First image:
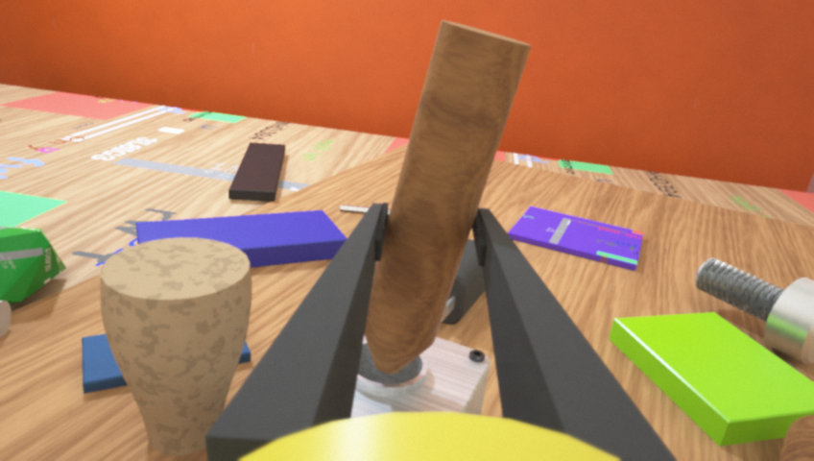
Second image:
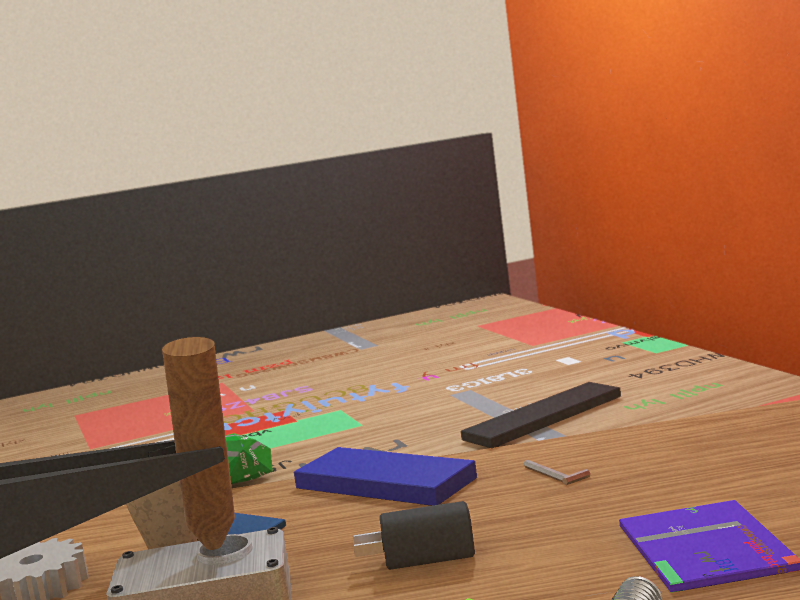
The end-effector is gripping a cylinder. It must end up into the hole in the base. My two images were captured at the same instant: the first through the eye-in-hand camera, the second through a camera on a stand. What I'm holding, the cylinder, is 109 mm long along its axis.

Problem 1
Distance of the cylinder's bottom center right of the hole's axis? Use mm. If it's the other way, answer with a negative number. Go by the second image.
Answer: -5.0
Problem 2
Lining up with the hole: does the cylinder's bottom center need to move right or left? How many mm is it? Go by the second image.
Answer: 5.0 mm right
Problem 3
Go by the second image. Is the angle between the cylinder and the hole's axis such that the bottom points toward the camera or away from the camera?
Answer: away
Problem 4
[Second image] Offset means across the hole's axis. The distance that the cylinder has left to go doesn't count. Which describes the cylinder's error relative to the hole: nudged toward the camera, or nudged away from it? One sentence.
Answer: It's nudged toward the camera.
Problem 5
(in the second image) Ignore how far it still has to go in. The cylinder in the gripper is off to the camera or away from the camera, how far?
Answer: To the camera, 1.7 mm.
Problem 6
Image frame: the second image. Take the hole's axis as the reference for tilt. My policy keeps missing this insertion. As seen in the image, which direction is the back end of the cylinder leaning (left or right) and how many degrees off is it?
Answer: Right, 2 degrees
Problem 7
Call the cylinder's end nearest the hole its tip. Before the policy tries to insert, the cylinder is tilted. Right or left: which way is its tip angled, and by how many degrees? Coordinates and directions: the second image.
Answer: Left, 2 degrees
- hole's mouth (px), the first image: (386, 361)
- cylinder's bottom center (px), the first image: (386, 365)
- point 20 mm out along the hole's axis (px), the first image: (391, 310)
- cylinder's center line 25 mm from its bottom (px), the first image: (405, 301)
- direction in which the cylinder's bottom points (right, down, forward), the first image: [-0.25, 0.90, 0.36]
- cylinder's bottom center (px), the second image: (213, 545)
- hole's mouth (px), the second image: (223, 545)
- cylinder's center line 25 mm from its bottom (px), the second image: (208, 502)
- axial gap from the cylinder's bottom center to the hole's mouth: 2.0 mm
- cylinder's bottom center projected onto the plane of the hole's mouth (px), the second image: (214, 548)
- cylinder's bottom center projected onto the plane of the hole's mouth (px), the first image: (386, 370)
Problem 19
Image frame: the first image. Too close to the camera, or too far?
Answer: Too close.
